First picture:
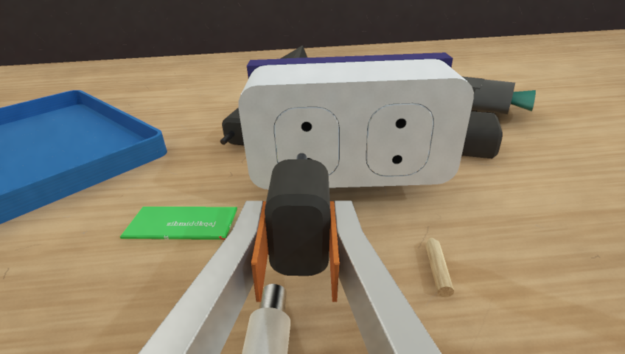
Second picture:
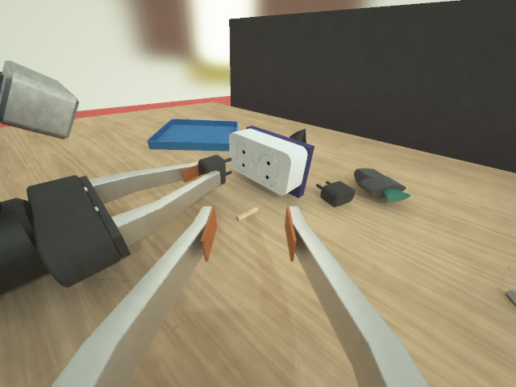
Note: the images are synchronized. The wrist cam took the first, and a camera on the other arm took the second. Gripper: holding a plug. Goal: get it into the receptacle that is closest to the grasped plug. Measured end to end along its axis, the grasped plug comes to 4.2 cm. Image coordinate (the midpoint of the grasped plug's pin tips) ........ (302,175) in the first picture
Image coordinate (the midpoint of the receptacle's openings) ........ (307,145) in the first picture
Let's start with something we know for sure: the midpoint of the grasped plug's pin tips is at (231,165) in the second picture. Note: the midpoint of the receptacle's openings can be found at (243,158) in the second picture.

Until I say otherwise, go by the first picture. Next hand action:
Twist the plug 2° anticlockwise, as seen from its rear end. Shift the plug 2 mm to the right and 5 mm toward the viewer. Then guide it straight in.
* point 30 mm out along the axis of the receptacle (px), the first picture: (306,178)
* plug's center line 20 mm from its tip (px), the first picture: (300,203)
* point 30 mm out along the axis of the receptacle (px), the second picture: (225,165)
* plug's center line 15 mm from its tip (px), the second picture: (221,169)
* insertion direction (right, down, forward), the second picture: [0.69, -0.37, 0.62]
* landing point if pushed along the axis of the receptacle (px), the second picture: (242,161)
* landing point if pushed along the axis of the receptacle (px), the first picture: (303,154)

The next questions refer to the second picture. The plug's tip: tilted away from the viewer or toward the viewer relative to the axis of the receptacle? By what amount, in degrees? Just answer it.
1° toward

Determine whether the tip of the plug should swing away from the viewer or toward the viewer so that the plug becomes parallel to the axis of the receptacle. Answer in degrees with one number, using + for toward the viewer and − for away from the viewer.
-1

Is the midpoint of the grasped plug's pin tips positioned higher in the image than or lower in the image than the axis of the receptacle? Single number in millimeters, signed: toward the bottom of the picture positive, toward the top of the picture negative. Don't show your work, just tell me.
3

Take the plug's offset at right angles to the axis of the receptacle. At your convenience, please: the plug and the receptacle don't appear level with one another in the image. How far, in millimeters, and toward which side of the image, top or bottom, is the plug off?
Toward the bottom, 3 mm
